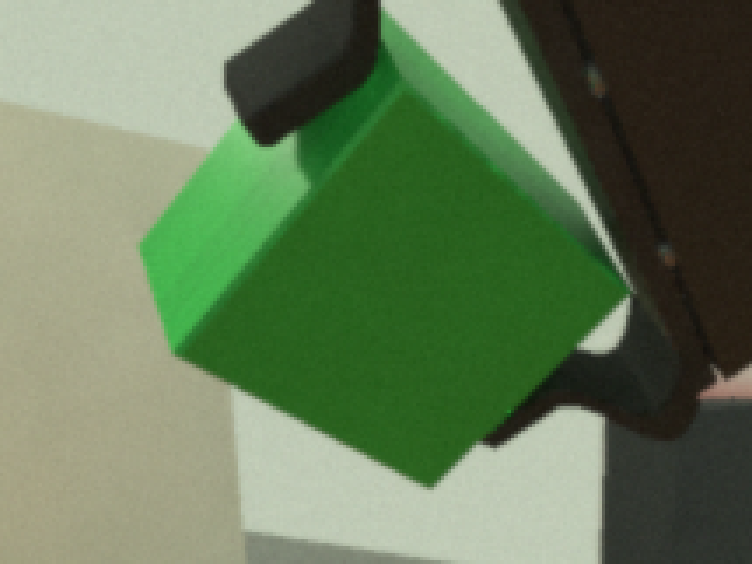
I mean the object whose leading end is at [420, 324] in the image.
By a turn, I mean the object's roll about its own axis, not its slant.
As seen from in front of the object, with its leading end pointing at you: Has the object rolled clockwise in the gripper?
No
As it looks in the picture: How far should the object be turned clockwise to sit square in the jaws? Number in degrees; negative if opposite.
17
